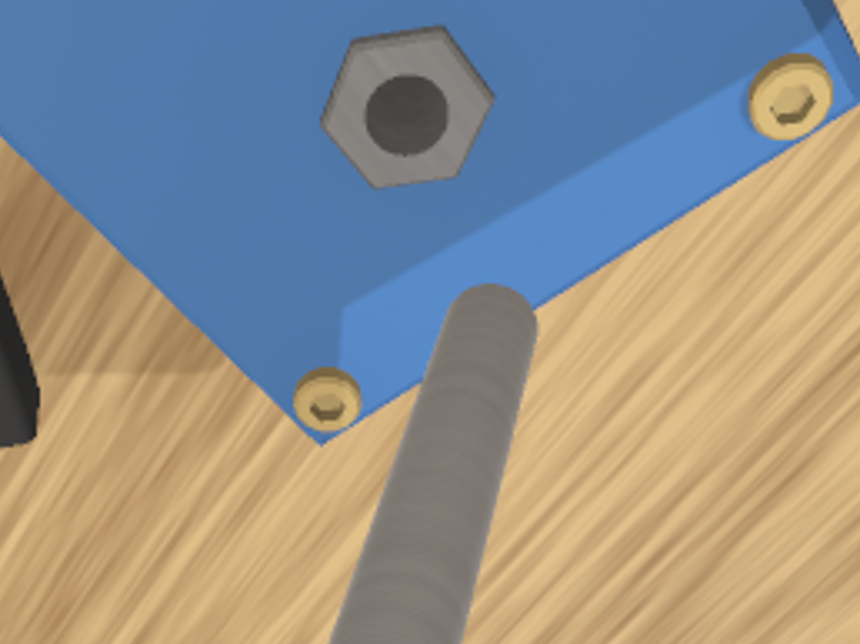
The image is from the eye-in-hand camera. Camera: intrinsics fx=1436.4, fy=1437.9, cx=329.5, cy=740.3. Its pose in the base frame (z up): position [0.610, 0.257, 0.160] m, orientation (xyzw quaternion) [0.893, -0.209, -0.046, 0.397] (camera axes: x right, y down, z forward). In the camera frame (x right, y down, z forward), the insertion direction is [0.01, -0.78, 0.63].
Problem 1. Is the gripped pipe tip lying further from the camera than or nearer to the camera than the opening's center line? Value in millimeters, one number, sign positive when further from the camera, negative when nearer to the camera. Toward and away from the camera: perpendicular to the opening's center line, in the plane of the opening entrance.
0

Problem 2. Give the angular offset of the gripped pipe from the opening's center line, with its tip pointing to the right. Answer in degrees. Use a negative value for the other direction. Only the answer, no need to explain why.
+11

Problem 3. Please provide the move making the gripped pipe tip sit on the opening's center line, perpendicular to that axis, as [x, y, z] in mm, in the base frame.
[-4.7, 1.2, -0.5]

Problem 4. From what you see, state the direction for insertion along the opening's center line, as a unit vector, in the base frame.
[0.11, 0.03, -0.99]

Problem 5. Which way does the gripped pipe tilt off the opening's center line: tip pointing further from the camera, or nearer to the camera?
Further

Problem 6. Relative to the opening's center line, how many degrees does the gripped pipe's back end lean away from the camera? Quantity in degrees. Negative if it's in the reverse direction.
-10
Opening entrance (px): (406, 116)
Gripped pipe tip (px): (490, 328)
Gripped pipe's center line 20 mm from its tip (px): (443, 485)
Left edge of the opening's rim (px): (365, 121)
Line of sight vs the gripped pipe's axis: 27 degrees
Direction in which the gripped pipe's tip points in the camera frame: [0.22, -0.66, 0.72]
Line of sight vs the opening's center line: 28 degrees
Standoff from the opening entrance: 30 mm
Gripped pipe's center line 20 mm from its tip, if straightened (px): (512, 533)
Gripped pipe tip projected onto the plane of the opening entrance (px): (467, 105)
